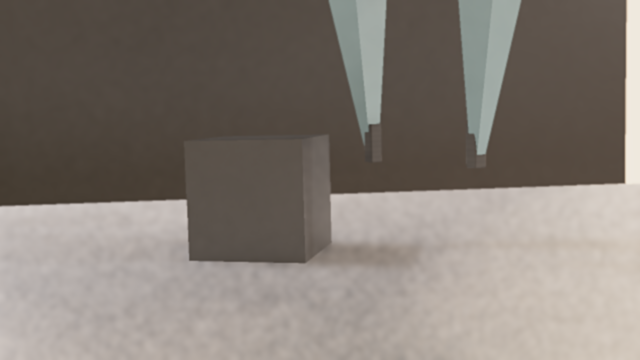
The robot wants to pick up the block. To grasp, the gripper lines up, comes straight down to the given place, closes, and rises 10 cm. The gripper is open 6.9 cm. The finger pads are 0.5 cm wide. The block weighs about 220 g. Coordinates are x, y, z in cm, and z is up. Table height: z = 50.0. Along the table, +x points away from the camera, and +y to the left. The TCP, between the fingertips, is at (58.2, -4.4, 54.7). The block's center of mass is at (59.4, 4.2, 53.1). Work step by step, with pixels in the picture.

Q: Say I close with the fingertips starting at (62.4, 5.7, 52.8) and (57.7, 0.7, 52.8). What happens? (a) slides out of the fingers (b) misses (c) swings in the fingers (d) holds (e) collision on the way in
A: Open fingertips: (239, 195) and (326, 202)
Their height above the table: 2.8 cm
Way in: a finger hits the block at (226, 136).
Answer: e
